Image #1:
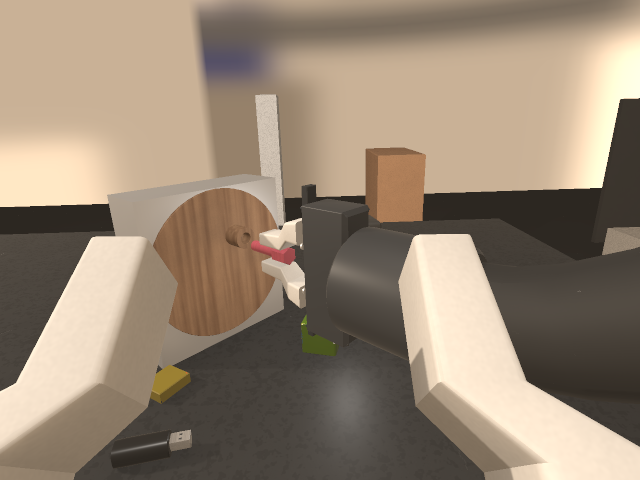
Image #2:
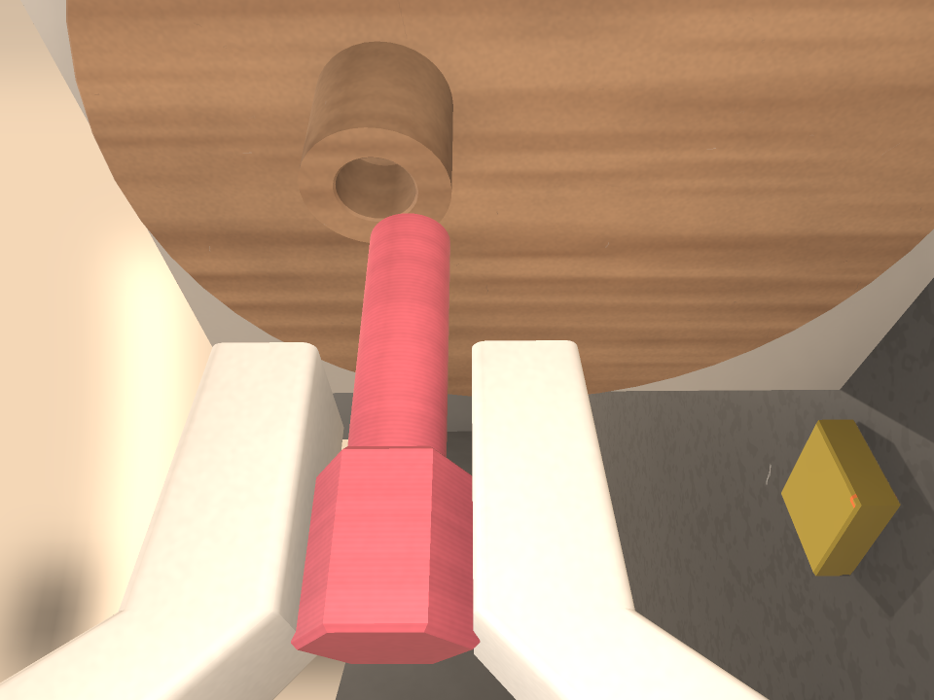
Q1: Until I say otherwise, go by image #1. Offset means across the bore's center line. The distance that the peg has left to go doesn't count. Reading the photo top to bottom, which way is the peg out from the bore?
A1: Toward the bottom

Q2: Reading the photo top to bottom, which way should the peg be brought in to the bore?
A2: Toward the top

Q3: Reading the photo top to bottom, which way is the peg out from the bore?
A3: Toward the bottom

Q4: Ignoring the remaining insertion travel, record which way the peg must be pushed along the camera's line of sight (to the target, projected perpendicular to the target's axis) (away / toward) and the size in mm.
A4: Toward, 3.6 mm
